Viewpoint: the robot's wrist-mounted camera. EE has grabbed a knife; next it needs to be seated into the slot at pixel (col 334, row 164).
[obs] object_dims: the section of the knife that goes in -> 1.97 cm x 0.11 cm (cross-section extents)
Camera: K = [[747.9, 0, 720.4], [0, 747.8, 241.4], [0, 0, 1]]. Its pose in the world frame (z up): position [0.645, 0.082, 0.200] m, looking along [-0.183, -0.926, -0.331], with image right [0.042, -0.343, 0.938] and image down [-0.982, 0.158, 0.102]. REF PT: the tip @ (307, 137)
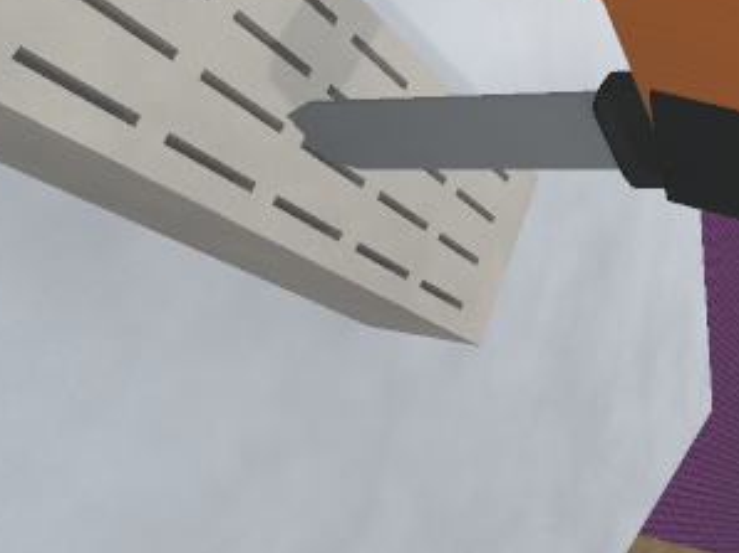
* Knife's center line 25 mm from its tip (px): (402, 136)
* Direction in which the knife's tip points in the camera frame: [-0.96, -0.03, 0.29]

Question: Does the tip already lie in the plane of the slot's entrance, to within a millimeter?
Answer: No
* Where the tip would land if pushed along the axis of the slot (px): (267, 134)

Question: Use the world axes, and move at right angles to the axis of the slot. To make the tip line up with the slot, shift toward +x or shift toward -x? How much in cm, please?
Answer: 0.77 cm -x

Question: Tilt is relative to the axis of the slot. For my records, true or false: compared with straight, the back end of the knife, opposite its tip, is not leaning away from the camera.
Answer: False

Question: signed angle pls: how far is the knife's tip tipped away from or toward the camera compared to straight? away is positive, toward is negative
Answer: -2°

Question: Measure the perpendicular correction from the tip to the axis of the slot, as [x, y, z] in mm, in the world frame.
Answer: [-7.7, -17.9, 0.0]

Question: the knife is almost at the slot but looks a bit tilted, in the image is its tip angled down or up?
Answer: its tip is angled down.

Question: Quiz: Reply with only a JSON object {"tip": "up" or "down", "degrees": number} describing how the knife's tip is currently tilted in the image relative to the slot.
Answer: {"tip": "down", "degrees": 4}

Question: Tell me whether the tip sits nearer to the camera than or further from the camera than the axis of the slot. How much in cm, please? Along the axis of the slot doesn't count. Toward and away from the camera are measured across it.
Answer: 1.86 cm nearer

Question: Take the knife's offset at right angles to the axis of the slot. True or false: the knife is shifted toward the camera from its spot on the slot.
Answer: True

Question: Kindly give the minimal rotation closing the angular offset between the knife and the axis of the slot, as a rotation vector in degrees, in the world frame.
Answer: [-3, -4, 0]

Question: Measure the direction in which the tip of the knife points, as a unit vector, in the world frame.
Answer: [-0.07, 0.05, -1.00]

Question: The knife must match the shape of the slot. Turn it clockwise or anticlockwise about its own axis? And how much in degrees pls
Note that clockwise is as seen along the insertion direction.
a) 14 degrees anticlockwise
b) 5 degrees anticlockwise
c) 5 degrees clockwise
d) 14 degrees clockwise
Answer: a

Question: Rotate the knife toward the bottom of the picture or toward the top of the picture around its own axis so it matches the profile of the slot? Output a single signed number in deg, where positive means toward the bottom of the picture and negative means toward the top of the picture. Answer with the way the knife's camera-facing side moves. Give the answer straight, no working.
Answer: +14

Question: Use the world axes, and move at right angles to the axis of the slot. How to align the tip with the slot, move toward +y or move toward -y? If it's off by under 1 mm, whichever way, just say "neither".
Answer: -y
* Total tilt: 5 degrees
